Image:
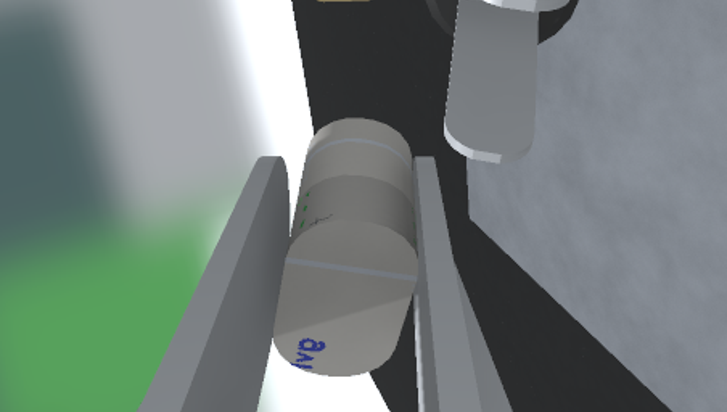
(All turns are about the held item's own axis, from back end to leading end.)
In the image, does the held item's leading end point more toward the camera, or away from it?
Away
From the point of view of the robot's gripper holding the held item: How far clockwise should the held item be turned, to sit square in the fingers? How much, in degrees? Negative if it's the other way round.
-11
